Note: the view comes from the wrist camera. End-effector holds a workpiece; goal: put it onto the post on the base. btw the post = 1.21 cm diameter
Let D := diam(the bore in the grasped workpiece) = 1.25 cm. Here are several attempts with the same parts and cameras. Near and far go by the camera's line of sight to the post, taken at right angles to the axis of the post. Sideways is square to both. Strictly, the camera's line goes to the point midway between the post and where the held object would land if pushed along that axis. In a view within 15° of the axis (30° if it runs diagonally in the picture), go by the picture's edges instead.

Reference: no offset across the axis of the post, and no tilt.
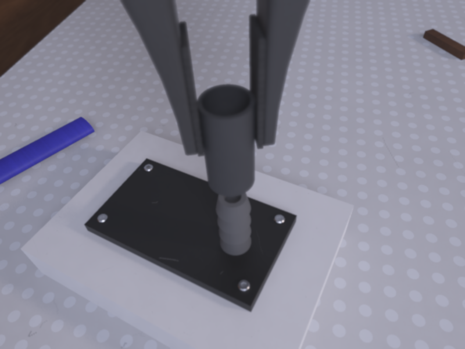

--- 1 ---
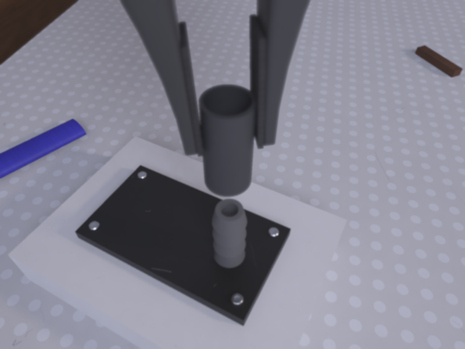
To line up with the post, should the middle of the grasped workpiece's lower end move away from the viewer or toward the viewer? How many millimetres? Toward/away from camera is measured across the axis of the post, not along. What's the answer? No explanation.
3 mm toward
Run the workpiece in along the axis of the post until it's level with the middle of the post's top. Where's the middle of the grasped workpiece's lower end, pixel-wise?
(227, 201)

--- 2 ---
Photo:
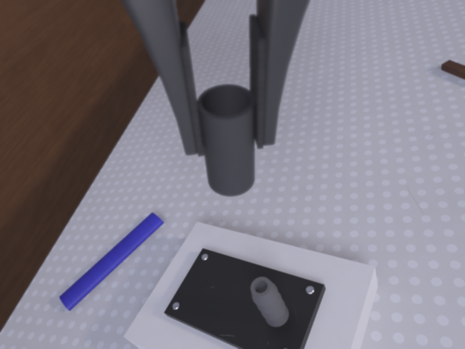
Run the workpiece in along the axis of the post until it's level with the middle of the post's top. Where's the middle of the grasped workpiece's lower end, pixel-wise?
(281, 281)

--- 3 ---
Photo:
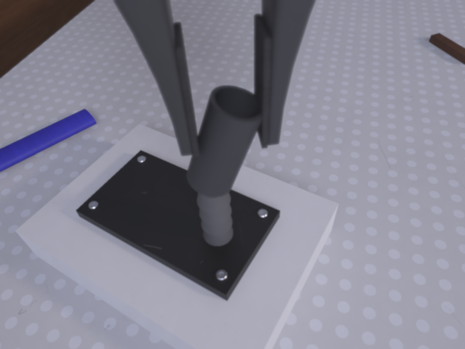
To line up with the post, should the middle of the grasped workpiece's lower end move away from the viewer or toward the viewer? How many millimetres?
6 mm away
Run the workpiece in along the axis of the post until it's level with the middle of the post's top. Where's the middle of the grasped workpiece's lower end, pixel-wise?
(212, 200)

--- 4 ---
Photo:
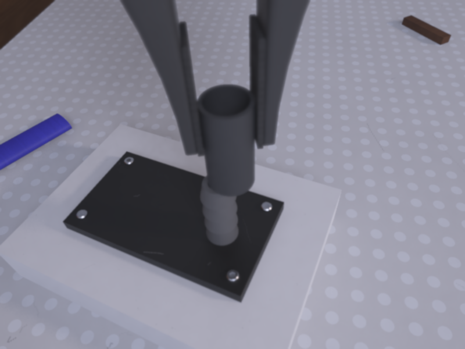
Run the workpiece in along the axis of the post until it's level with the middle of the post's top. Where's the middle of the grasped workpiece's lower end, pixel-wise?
(231, 182)

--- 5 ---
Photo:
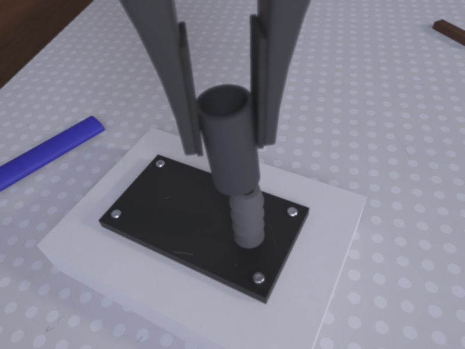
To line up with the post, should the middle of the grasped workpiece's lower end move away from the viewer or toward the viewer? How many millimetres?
2 mm away
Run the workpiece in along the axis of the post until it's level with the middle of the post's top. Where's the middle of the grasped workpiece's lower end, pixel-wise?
(238, 193)

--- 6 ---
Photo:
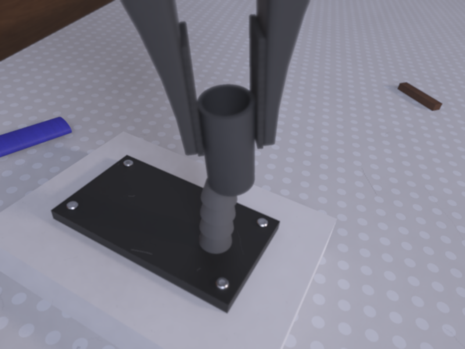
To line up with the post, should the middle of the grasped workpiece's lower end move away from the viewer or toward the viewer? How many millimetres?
0 mm
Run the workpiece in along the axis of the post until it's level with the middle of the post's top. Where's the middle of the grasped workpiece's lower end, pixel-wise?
(230, 182)

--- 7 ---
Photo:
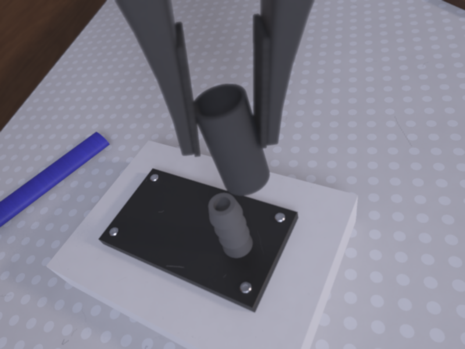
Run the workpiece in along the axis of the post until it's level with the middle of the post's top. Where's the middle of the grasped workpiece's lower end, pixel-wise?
(252, 198)
